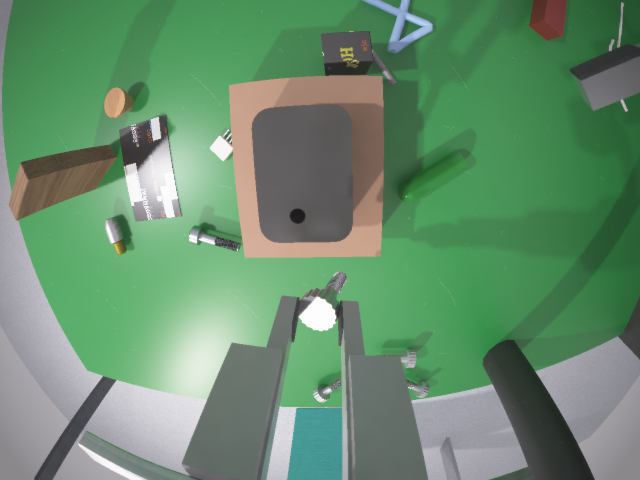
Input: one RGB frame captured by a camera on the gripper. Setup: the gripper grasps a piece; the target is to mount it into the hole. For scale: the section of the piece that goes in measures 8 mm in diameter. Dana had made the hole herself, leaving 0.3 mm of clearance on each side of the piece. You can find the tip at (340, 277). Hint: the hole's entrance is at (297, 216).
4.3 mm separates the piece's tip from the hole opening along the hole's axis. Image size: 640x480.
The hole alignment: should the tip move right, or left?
Left
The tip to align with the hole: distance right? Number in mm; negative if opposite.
-27
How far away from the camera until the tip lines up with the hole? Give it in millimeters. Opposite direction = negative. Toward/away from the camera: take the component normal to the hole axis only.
-31
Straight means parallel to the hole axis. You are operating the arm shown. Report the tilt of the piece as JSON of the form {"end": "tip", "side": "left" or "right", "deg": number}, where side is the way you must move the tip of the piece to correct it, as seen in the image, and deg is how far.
{"end": "tip", "side": "left", "deg": 19}
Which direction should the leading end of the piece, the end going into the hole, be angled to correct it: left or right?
left
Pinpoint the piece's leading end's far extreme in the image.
(339, 282)
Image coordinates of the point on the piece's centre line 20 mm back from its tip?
(329, 294)
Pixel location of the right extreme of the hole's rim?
(305, 217)
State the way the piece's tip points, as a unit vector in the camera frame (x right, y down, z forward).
[0.36, -0.33, 0.87]
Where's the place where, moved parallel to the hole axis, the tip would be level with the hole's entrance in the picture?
(340, 273)
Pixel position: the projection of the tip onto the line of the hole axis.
(296, 218)
